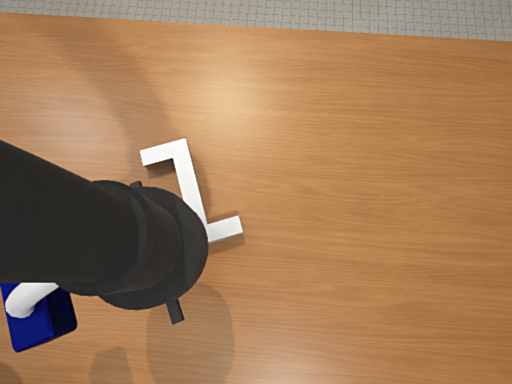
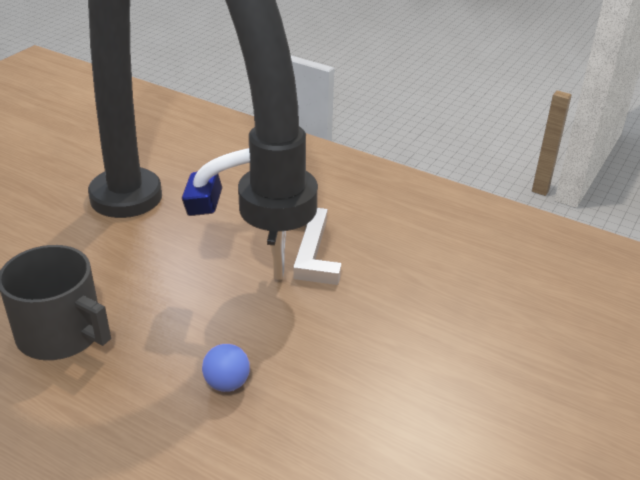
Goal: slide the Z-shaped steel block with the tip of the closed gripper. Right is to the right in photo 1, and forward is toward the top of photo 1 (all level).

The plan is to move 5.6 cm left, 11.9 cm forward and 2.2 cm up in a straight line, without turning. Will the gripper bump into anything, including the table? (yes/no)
no
